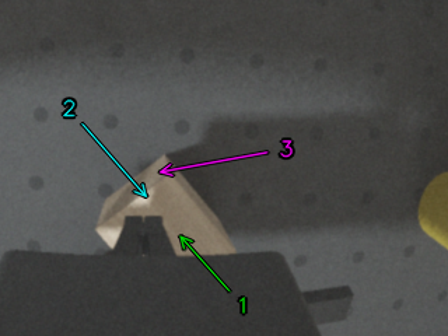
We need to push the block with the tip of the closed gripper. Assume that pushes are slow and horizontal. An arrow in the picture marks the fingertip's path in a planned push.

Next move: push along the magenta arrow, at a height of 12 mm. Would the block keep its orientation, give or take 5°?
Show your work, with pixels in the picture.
The push goes from [267, 152] to [160, 171].
In the picture, it goes mostly left.
The center of mass is at [164, 224]. Projected to the push's height, it's at [163, 216].
The push's line passes above the center of mass.
Pushing left, above the center of mass, turns it counterclockwise.
Answer: No
